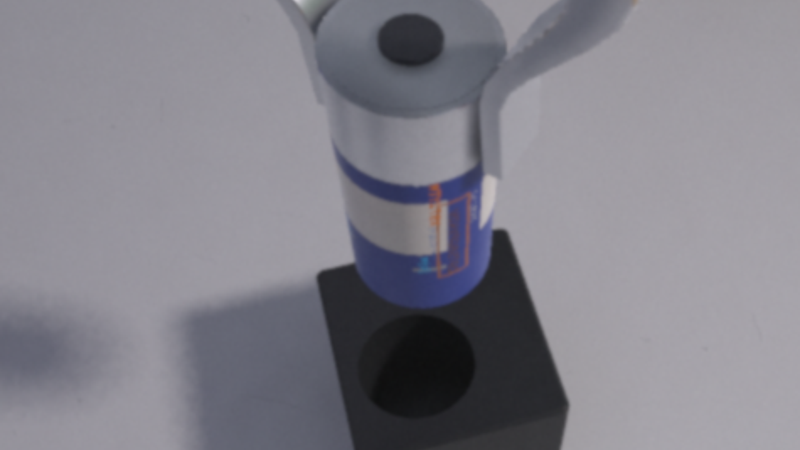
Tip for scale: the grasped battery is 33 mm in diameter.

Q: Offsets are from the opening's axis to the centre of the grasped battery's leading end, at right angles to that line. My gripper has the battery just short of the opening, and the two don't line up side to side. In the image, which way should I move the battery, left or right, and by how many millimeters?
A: Left, 6.7 mm
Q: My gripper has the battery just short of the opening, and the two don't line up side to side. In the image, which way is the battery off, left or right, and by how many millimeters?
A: Right, 6.7 mm
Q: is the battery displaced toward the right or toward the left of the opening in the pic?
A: toward the right
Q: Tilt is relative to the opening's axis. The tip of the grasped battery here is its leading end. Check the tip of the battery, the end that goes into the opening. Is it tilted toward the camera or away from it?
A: Away from it
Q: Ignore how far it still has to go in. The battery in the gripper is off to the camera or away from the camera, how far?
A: Away from the camera, 2.6 mm.
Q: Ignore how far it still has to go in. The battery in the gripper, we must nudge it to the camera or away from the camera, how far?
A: To the camera, 2.6 mm.
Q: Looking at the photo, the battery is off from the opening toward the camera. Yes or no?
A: No
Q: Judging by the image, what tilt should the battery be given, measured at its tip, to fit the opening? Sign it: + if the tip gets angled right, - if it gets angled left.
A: 3°
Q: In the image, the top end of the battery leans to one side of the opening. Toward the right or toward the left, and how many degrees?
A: Toward the right, 3°
